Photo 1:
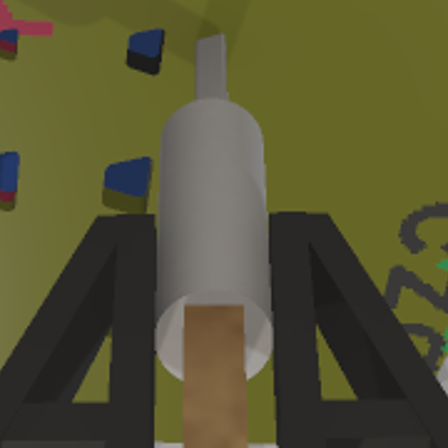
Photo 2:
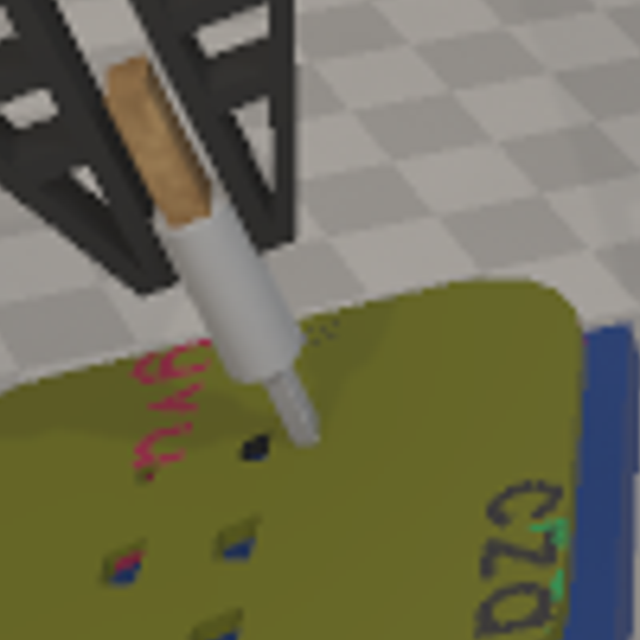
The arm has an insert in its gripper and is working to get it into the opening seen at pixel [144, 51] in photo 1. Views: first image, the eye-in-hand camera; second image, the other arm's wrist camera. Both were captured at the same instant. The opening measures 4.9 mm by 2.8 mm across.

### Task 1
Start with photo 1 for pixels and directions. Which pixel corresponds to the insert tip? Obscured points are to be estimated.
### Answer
[210, 54]
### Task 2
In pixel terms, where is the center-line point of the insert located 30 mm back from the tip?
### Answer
[214, 383]
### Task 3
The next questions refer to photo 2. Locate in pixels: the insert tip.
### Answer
[306, 433]
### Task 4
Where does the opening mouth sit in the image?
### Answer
[254, 449]
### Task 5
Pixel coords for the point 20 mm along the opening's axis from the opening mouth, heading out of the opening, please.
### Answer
[181, 275]
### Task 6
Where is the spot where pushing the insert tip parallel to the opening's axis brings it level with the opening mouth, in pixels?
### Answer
[307, 436]
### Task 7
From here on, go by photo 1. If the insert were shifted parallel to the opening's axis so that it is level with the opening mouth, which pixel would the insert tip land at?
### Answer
[210, 52]
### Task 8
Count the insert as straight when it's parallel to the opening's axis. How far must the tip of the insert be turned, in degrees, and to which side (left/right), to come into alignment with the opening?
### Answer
4 degrees, left
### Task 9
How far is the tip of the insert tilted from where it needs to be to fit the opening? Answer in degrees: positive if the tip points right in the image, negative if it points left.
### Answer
+4°
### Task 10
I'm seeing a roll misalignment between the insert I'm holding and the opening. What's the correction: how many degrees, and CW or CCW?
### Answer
8° CW
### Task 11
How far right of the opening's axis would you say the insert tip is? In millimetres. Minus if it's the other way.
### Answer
+5
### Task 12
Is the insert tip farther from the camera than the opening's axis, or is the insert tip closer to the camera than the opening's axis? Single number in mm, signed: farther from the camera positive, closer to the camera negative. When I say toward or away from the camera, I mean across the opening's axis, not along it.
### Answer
+1
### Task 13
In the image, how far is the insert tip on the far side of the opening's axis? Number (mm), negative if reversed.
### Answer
+1
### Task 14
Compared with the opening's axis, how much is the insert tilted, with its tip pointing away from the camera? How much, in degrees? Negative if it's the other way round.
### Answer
-1
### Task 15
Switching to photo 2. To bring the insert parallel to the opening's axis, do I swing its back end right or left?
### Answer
Right
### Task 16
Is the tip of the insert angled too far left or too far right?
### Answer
Too far right
